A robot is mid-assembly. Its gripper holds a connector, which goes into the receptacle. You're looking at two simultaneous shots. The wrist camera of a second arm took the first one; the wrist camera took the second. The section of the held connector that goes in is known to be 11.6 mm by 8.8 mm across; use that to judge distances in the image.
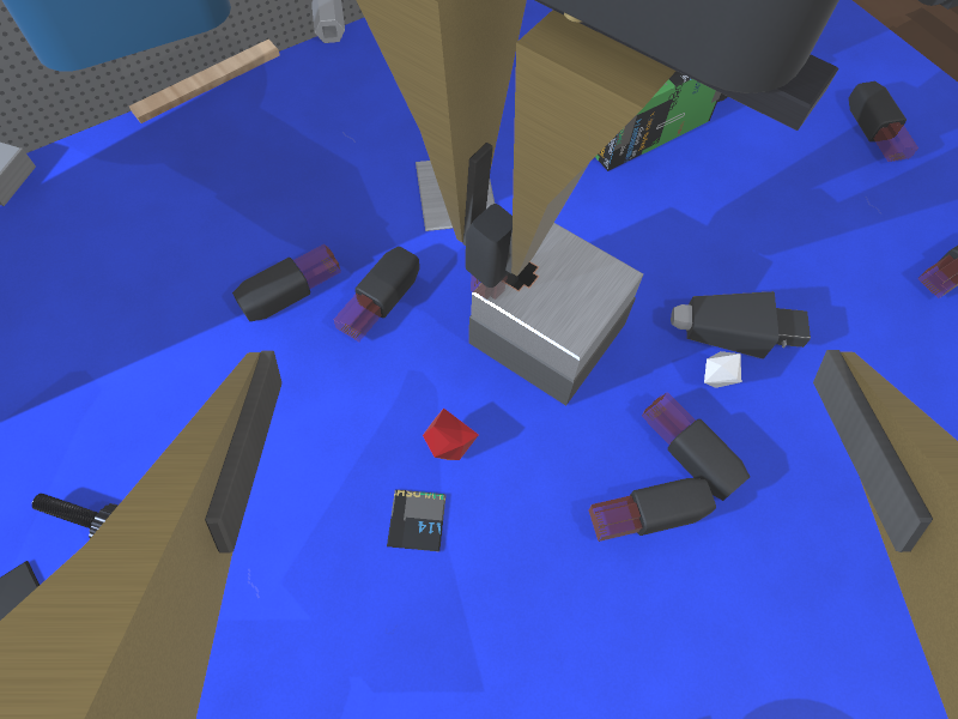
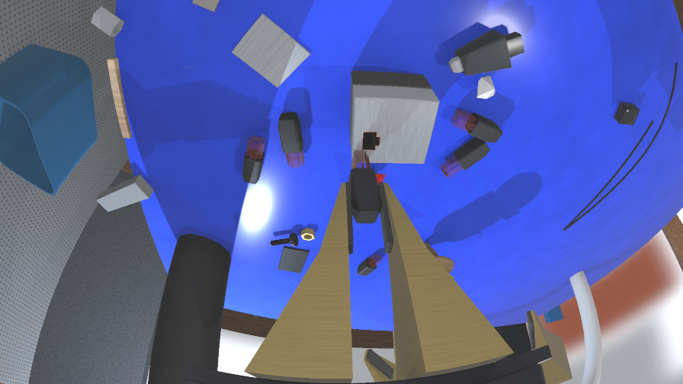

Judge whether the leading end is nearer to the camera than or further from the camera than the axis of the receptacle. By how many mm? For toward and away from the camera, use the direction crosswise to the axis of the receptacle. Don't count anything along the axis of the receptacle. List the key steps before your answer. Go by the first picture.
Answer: The first picture: leading end at x=488, y=285, receptacle at x=519, y=273
The second picture: leading end at x=358, y=157, receptacle at x=369, y=141
Let g be the gap along the axis, d the offset away from the first picture's camera, and s the offset to the right in the first picture
s ≈ -10.7 mm
In the first picture it looks -5.6 mm out along the axis: 0.56 g + 0.83 d + 0.03 s = -5.6
In the second picture it looks 8.5 mm out along the axis: 0.59 g - 0.76 d - 0.27 s = 8.5
Solving: g = 0.7 mm, d = -6.8 mm
Answer: 6.8 mm nearer

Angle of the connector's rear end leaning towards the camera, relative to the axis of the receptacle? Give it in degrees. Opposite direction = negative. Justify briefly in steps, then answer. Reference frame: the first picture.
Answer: Leading end at x=488, y=285
30 mm back along its center line: x=492, y=242
If it were straight, that would be at x=491, y=234
The difference has a component of 7.9 px nearer to the camera
At about 2.58 px/mm, that's 7.9 / 2.58 = 3.1 mm
Its rear end leans asin(3.1 / 30) = 6° that way, so its leading end points further from the camera
Answer: 6

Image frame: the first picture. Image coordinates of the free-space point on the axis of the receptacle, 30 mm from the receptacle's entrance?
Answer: x=526, y=221

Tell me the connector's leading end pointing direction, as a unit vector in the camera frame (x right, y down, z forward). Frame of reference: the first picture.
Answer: [-0.03, 0.36, 0.93]

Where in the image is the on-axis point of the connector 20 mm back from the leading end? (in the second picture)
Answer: x=362, y=183

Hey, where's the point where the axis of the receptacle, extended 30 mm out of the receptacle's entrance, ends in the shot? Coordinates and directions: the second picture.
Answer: x=374, y=178

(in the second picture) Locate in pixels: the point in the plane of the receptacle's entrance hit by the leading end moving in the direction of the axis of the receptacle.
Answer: x=358, y=156

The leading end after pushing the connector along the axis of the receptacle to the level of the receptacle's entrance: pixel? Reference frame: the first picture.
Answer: x=488, y=287

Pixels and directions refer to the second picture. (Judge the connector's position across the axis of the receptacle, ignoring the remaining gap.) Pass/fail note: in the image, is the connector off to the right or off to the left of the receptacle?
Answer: Off to the left

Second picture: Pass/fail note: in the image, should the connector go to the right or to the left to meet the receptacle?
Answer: To the right
